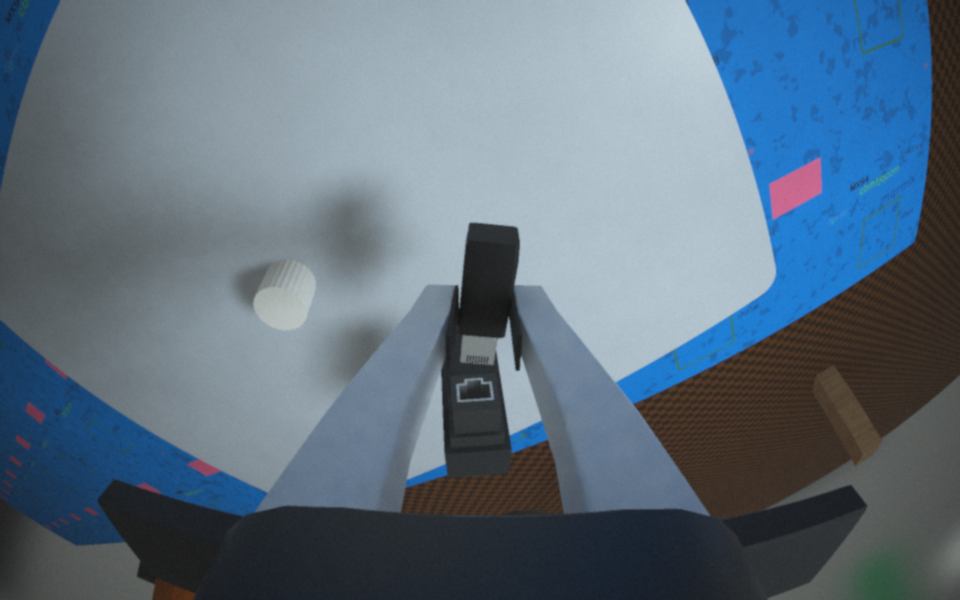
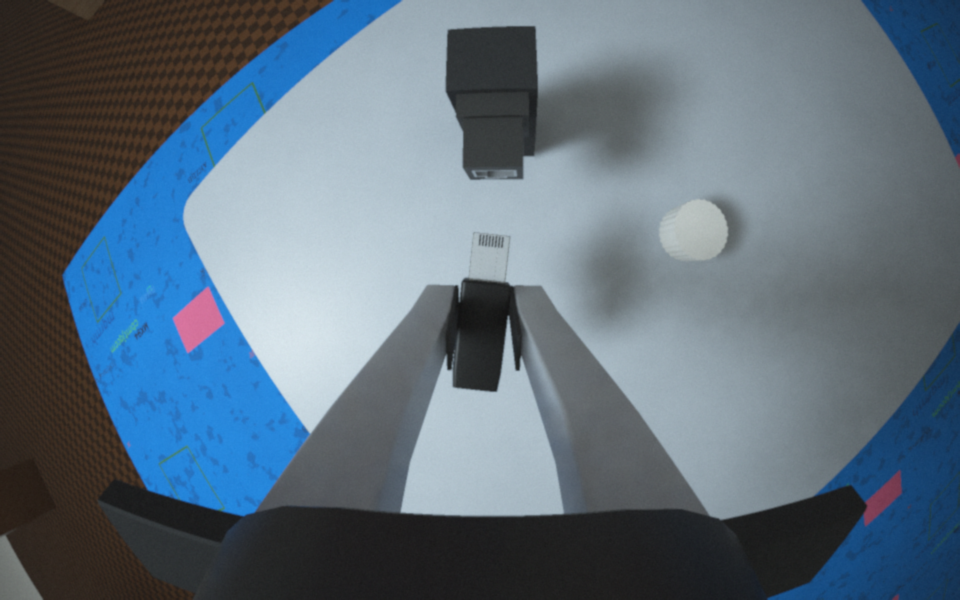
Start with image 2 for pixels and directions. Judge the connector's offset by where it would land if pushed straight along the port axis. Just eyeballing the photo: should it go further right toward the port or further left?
It should go further right.
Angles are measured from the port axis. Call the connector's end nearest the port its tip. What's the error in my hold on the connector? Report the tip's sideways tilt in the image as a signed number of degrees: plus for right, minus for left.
6°
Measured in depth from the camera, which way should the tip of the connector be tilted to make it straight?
Away from the camera
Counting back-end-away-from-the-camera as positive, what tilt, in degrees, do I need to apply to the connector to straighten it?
-3 degrees
